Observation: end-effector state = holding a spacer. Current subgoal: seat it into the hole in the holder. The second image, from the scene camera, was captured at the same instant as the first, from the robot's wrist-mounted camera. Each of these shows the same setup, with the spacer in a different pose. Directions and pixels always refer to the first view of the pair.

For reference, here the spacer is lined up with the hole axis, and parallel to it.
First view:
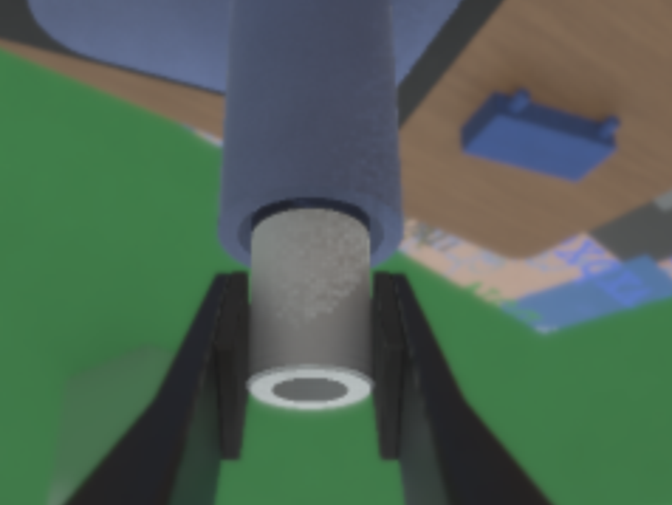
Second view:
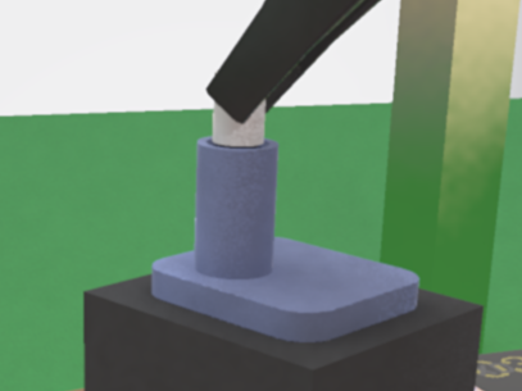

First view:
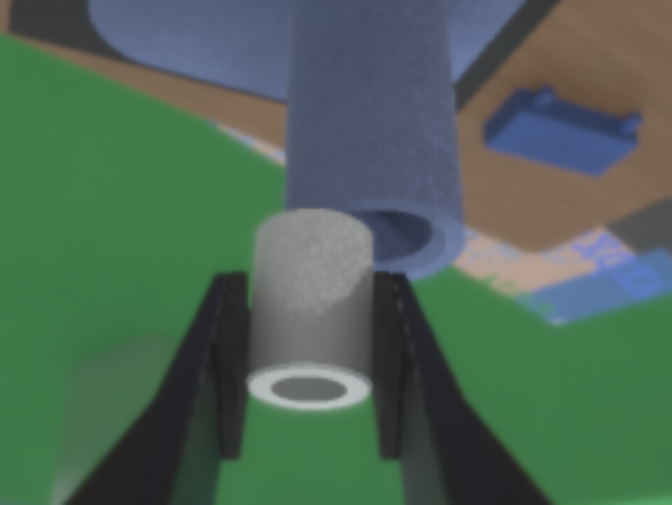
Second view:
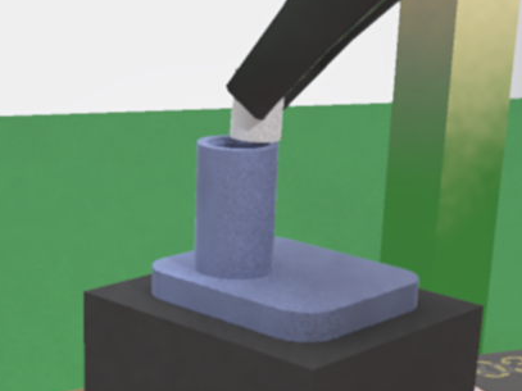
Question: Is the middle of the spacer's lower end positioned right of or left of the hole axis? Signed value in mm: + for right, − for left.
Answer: -9
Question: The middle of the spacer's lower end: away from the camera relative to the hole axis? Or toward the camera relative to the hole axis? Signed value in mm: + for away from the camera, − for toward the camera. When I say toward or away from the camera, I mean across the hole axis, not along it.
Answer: -3
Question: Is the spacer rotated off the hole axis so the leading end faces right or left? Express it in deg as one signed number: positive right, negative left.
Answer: 1.6
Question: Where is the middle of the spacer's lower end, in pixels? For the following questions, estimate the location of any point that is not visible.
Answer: (314, 240)

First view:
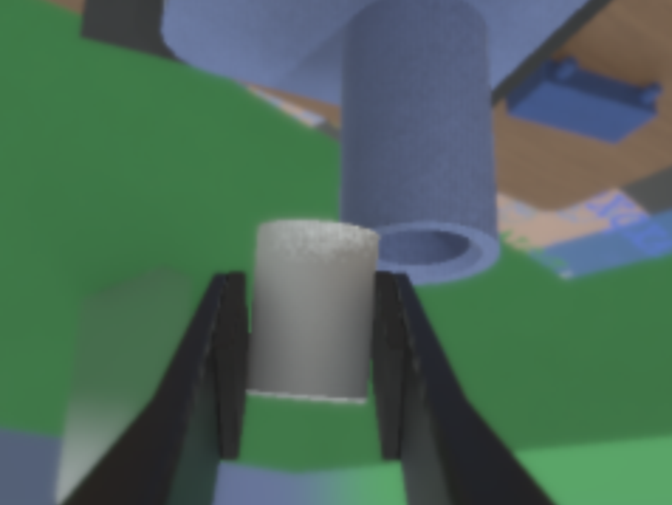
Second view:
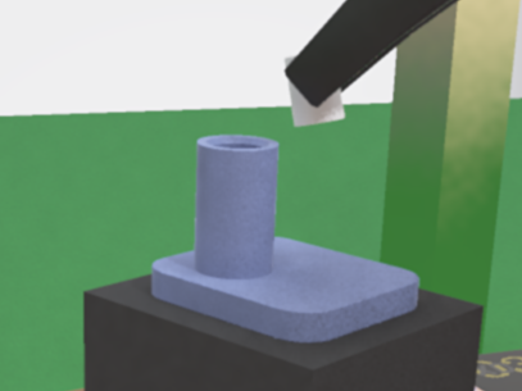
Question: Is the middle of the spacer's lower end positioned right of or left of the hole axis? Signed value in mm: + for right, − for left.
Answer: -15
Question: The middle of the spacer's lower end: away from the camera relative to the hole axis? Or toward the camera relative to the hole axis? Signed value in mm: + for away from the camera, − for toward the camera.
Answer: -24
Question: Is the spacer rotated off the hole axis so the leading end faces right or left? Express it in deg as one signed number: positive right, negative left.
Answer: 4.1
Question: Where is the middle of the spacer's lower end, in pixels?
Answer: (318, 232)

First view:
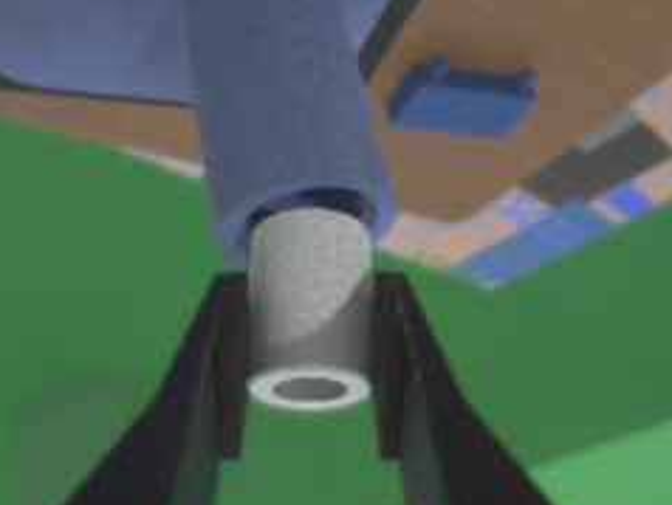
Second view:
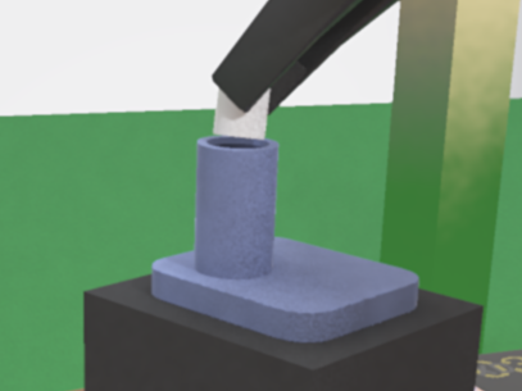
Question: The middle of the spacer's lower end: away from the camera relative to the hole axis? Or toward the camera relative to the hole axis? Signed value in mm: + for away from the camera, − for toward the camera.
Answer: 0
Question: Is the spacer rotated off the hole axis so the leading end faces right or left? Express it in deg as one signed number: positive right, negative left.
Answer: 11.1
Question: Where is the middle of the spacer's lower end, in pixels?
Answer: (310, 239)
